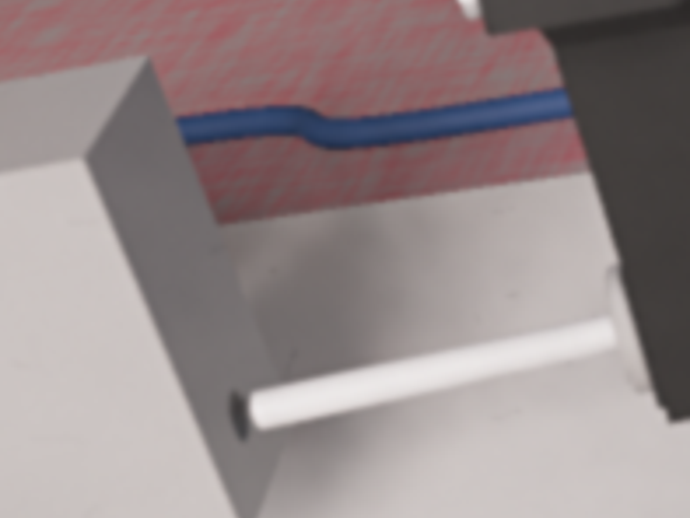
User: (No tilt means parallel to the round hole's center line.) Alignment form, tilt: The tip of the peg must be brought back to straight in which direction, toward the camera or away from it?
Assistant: The tip must be brought back 3.9° away from the camera.

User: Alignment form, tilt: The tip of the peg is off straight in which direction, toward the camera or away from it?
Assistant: The tip is off straight by 3.9° toward the camera.

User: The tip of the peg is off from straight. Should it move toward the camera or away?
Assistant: away

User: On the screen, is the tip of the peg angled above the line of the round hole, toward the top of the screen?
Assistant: No

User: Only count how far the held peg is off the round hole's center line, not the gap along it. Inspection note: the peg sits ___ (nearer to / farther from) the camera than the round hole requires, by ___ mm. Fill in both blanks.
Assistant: Nearer to, 3.3 mm

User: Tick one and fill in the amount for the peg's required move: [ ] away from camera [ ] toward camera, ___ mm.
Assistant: Away from camera, 3.3 mm
